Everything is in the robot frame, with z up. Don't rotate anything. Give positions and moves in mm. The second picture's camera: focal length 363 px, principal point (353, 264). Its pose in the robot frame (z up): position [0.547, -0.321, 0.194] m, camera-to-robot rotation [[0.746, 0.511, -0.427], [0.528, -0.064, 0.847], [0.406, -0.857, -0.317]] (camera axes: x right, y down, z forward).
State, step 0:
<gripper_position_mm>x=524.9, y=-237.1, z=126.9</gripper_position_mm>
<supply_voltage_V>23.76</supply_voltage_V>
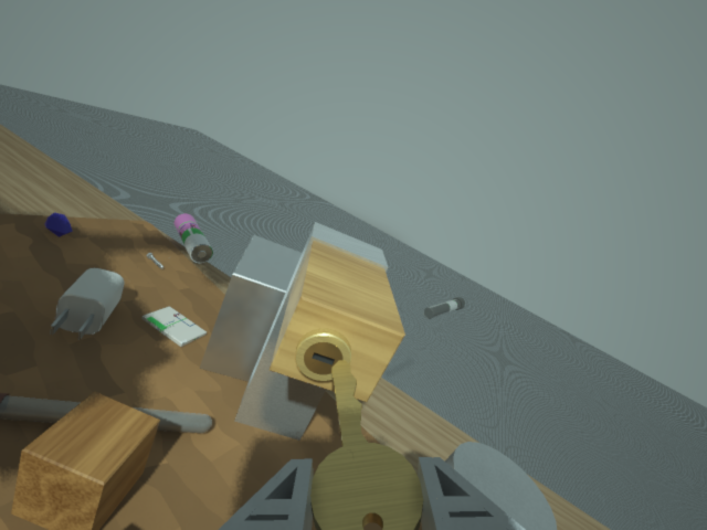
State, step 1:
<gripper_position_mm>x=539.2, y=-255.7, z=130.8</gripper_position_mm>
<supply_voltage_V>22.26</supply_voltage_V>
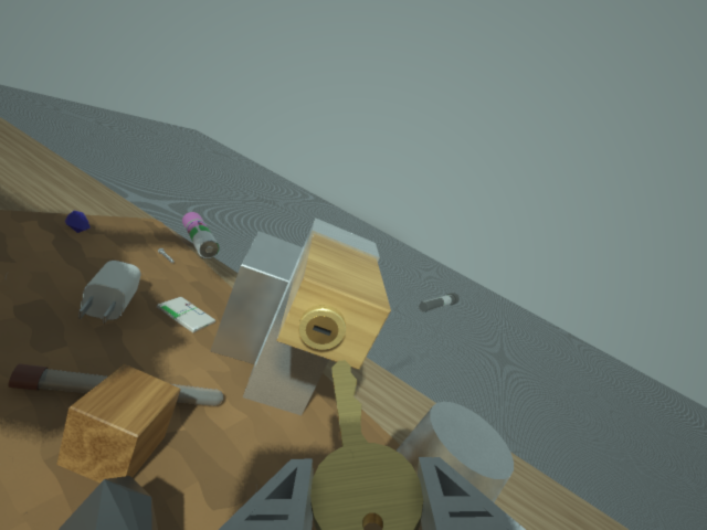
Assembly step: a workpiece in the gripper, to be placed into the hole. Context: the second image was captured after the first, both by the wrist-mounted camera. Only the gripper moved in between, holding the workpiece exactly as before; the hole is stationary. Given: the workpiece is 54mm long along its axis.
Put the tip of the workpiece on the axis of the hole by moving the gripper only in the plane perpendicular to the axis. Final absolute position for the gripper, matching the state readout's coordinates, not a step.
x=535.5, y=-258.6, z=122.7

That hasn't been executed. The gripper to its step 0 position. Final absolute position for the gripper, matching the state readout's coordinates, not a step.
x=524.9, y=-237.1, z=126.9

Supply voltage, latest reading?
22.26 V
